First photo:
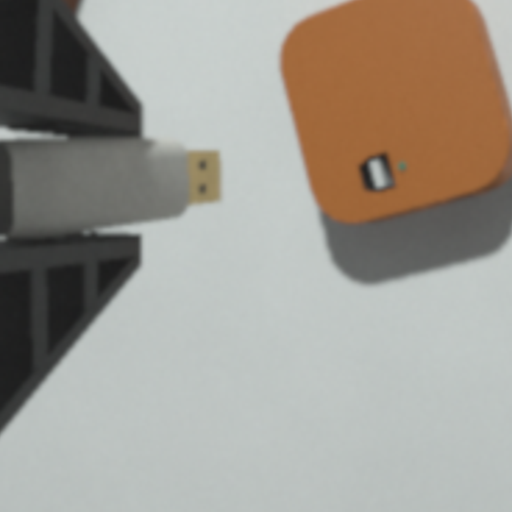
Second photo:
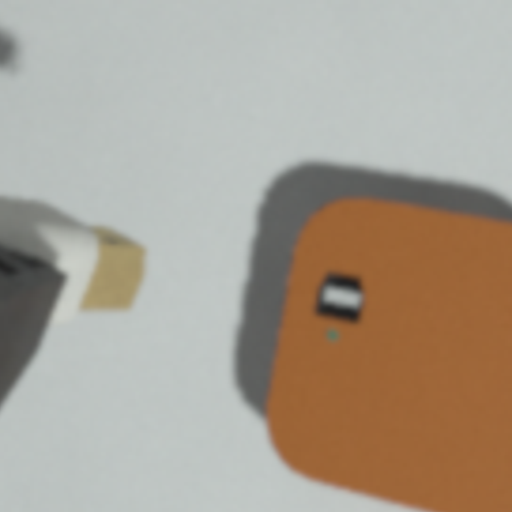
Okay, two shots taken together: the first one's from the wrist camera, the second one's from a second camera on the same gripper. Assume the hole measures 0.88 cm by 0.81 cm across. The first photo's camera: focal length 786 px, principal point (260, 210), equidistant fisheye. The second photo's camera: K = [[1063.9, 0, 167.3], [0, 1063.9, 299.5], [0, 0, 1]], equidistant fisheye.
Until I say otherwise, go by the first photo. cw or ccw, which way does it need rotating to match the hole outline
ccw
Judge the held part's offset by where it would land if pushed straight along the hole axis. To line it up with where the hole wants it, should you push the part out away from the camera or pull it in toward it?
Pull in
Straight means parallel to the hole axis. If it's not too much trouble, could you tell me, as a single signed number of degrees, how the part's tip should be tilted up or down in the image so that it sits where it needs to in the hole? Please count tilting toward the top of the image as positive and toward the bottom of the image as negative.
-2°
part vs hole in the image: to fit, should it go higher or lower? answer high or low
high
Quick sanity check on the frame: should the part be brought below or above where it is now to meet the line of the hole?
Above
